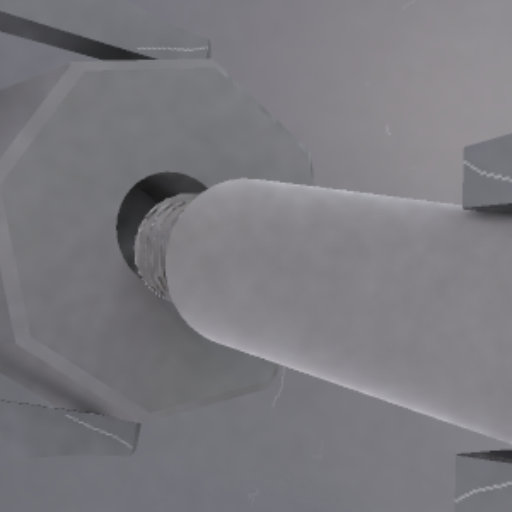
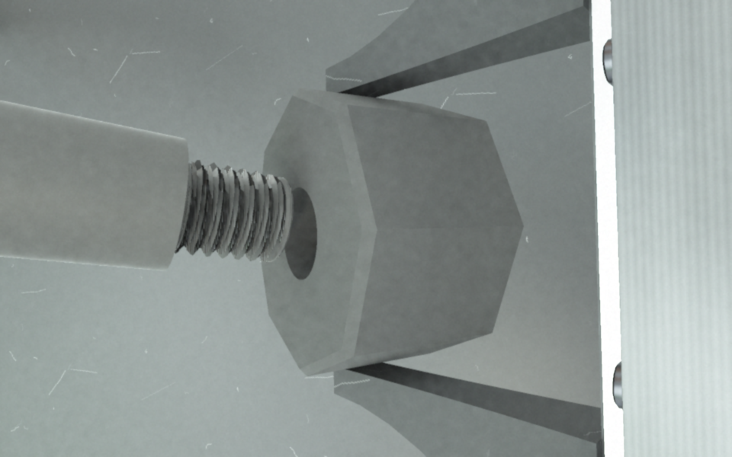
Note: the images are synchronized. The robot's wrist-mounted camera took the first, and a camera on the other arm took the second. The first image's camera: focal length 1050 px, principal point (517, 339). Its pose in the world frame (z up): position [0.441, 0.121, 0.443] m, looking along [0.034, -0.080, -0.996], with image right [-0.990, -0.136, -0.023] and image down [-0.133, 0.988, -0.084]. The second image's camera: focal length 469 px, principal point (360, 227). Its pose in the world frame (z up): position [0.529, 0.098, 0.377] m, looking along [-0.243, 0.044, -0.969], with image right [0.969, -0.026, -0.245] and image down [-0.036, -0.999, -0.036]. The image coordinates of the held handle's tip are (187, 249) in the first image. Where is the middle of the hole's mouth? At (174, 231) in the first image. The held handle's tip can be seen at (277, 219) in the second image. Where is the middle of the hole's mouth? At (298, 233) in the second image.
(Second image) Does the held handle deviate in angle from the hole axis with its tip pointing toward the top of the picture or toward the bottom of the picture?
down
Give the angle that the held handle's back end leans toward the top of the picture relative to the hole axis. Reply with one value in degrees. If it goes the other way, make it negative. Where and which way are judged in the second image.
8.7
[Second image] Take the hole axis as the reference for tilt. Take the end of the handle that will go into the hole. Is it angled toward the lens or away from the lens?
Away from the lens
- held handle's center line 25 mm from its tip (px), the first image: (273, 269)
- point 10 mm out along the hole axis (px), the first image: (209, 228)
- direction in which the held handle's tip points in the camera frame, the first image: [-0.66, -0.16, 0.73]
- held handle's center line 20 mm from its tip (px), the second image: (159, 202)
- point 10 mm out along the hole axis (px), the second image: (244, 235)
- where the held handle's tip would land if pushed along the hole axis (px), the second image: (297, 219)
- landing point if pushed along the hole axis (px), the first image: (173, 250)
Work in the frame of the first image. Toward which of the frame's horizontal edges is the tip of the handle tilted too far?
Toward the top edge
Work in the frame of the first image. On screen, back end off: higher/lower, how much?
Lower, 7.5°
